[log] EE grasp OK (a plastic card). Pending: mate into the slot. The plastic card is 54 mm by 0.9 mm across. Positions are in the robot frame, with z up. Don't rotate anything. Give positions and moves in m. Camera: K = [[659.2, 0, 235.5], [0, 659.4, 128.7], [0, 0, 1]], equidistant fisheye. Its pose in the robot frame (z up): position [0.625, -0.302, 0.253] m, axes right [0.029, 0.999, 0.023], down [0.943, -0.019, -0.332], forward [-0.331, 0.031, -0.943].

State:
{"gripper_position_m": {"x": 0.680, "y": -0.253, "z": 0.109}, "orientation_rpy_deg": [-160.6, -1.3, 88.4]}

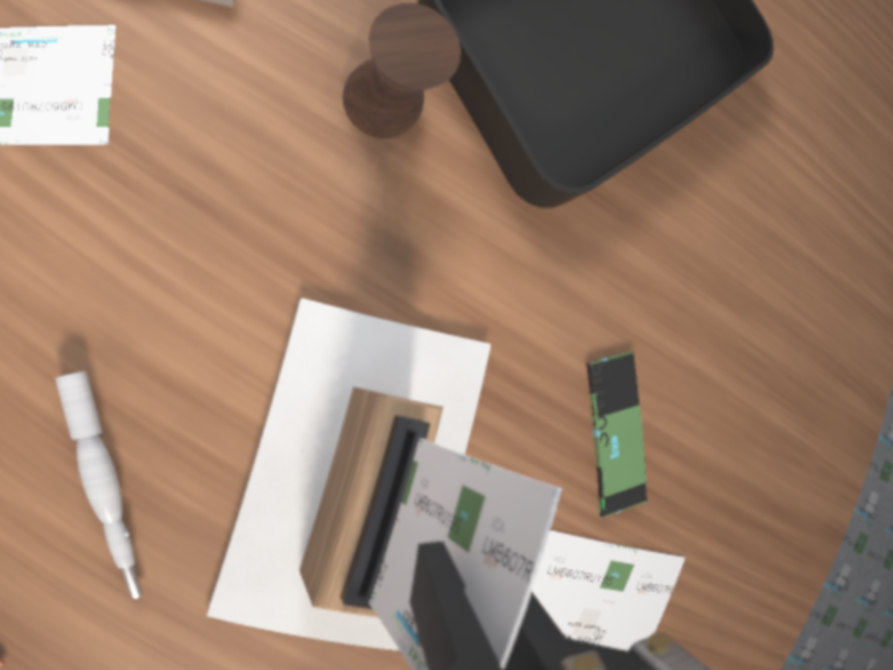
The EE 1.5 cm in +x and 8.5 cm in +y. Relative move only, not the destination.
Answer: {"x": 0.015, "y": 0.085, "z": 0.000}
